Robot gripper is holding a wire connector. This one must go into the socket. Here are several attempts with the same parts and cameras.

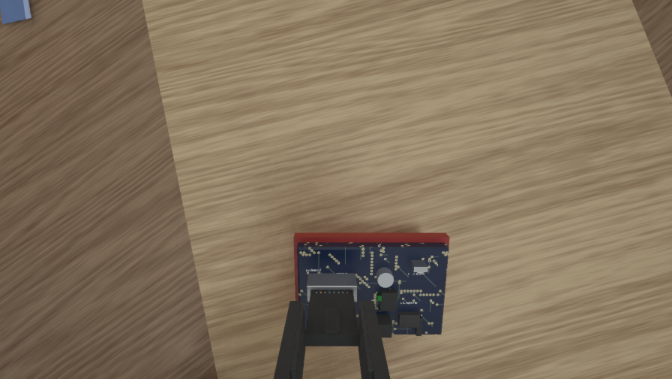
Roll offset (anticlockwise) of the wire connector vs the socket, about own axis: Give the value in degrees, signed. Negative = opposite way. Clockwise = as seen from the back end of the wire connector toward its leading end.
0.0
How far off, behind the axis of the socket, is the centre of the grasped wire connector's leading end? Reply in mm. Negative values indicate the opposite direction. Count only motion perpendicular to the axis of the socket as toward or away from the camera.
0.0
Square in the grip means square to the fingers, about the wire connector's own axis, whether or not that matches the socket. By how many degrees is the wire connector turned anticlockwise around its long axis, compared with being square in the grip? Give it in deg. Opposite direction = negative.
0.0
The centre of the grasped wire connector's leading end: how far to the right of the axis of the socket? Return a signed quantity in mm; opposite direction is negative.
0.0
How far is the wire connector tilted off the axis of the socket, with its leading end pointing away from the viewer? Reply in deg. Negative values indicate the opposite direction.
0.0
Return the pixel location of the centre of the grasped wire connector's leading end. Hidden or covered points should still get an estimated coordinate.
(331, 298)
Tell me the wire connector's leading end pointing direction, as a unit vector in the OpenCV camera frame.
[0.00, -0.24, 0.97]

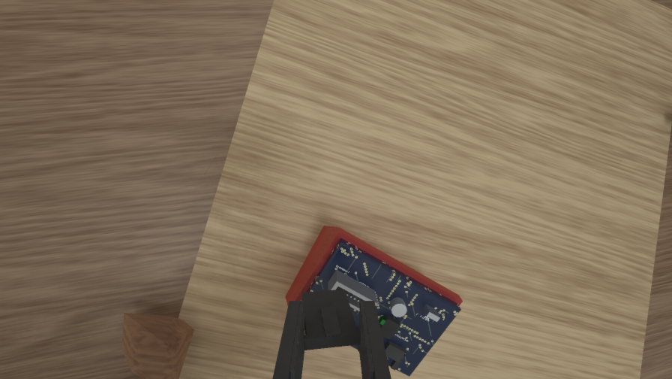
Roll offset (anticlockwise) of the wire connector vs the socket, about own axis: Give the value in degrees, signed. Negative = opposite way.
30.8
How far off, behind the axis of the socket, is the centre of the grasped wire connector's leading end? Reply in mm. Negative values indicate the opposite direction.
-7.8
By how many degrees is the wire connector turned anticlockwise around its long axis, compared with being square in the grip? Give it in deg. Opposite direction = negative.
-0.4
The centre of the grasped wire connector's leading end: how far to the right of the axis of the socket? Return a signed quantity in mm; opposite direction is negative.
-13.2
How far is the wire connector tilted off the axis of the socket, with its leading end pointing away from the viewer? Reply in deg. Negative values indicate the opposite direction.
-5.8
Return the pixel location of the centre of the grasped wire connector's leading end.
(323, 294)
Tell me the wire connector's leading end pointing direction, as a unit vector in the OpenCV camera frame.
[-0.15, -0.33, 0.93]

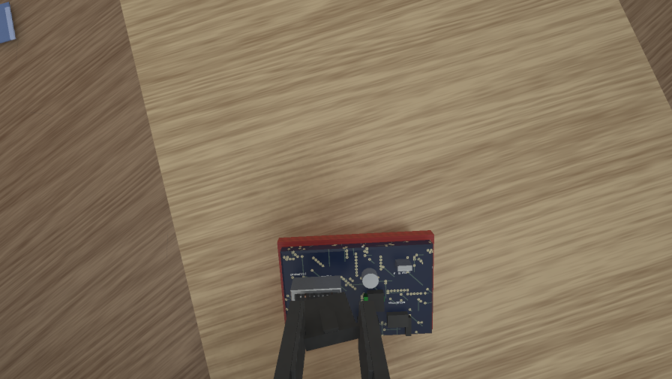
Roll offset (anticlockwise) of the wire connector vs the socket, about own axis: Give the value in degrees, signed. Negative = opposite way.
7.0
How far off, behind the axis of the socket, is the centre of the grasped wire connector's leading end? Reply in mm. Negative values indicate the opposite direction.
0.1
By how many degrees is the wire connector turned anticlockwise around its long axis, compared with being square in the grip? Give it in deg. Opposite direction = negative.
10.2
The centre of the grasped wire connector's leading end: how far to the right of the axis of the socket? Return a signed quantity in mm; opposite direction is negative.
3.7
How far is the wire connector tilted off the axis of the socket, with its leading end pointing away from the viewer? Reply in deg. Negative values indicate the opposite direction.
3.5
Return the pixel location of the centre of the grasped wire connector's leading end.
(324, 300)
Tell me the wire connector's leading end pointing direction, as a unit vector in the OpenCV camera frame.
[-0.13, -0.18, 0.98]

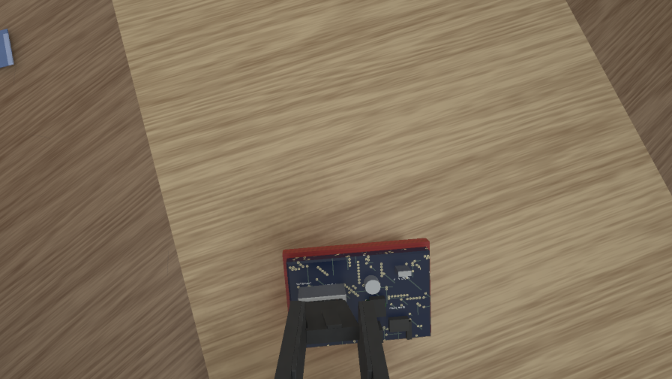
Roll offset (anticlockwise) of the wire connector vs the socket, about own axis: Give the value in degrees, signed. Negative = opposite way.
-3.7
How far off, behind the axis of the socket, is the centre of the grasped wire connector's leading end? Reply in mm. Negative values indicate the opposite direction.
-4.1
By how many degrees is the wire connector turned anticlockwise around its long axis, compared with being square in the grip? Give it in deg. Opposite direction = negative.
0.9
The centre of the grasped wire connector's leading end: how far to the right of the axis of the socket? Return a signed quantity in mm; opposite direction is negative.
0.7
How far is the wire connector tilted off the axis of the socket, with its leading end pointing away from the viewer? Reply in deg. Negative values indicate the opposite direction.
7.2
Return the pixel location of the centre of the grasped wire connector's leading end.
(324, 306)
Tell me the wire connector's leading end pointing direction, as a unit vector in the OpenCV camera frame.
[-0.16, -0.04, 0.99]

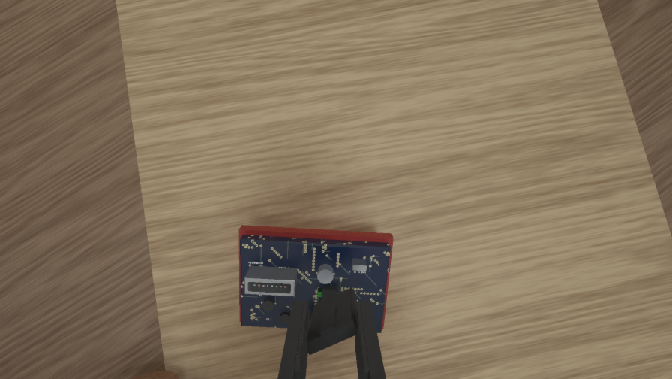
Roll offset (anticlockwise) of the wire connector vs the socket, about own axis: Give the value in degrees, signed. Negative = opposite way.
31.5
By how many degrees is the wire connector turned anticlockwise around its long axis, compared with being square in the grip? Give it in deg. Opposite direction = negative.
28.0
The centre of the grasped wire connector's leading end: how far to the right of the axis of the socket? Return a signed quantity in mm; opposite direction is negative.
29.8
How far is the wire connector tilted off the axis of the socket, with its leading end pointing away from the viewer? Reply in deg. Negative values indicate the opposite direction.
2.7
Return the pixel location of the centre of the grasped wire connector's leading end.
(335, 299)
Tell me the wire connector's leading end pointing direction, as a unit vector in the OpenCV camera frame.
[0.07, -0.19, 0.98]

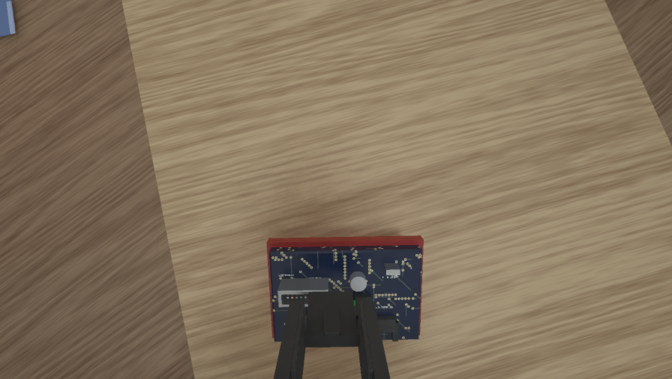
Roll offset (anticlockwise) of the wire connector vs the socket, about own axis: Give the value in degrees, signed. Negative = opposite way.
-1.1
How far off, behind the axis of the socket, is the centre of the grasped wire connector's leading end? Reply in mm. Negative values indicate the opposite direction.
-3.3
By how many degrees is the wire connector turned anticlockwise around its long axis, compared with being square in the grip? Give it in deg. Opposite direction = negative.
-0.1
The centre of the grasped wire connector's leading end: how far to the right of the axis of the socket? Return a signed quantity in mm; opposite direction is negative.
11.9
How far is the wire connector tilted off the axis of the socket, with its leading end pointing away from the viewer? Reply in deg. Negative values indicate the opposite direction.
-5.6
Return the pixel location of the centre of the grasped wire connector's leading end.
(330, 295)
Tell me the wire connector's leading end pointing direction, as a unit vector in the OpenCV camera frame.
[-0.02, -0.30, 0.95]

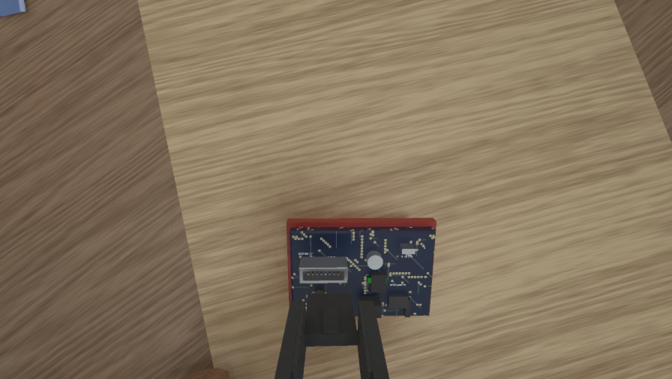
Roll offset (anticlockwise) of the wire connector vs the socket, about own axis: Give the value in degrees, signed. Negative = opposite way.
0.0
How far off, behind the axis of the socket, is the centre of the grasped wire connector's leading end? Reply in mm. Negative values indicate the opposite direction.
5.2
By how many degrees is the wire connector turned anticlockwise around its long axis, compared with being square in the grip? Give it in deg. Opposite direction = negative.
0.0
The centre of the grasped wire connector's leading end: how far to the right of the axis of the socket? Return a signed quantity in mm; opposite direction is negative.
2.7
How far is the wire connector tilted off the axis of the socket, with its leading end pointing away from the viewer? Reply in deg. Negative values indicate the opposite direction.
0.0
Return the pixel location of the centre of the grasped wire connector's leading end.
(329, 298)
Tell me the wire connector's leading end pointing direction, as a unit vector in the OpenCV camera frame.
[-0.03, -0.24, 0.97]
